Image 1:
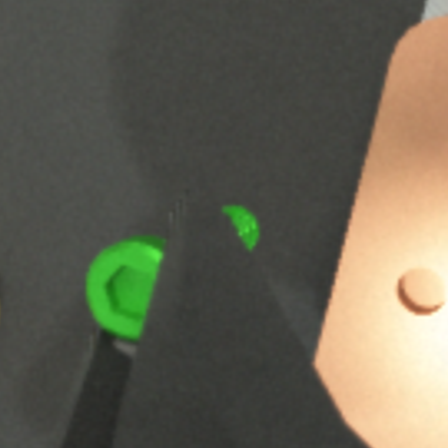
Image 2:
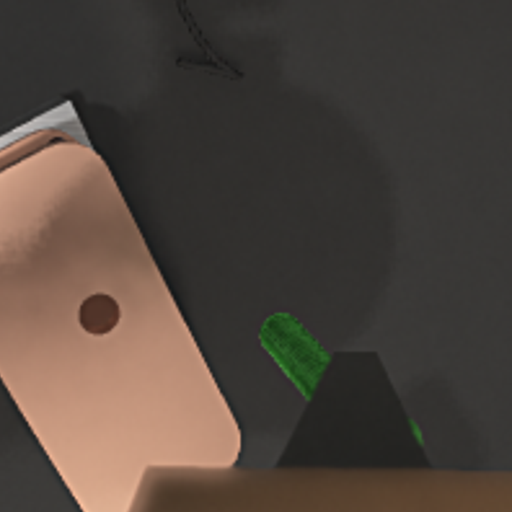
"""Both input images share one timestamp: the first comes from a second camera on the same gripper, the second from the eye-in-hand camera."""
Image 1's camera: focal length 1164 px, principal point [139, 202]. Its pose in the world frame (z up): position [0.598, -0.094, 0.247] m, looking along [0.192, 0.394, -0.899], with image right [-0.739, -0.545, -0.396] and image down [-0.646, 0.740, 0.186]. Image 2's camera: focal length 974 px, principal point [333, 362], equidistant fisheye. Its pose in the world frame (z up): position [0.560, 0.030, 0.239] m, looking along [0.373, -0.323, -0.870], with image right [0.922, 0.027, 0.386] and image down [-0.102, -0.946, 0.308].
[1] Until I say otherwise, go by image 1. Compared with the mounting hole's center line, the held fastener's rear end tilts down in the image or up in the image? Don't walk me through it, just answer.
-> Up
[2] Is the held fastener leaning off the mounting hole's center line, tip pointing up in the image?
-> No
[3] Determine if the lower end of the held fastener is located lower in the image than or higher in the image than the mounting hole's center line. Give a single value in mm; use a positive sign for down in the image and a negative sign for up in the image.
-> -15.6
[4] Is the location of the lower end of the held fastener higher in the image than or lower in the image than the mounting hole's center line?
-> Higher
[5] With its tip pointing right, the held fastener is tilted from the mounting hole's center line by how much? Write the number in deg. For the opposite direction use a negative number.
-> -4
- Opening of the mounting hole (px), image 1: [421, 291]
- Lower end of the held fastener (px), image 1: [235, 229]
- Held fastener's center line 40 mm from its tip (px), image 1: [156, 277]
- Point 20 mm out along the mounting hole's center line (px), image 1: [399, 322]
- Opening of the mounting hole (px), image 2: [99, 314]
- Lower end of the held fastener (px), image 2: [278, 331]
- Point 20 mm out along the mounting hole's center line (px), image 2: [116, 341]
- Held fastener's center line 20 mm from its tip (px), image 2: [315, 373]
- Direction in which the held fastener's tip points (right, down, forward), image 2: [-0.36, -0.39, 0.85]
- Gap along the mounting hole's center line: 30.4 mm
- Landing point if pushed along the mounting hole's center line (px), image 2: [232, 292]
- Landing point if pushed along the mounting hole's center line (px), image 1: [288, 195]
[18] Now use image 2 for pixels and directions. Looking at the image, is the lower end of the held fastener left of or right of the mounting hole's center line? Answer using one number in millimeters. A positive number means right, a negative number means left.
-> 29.5
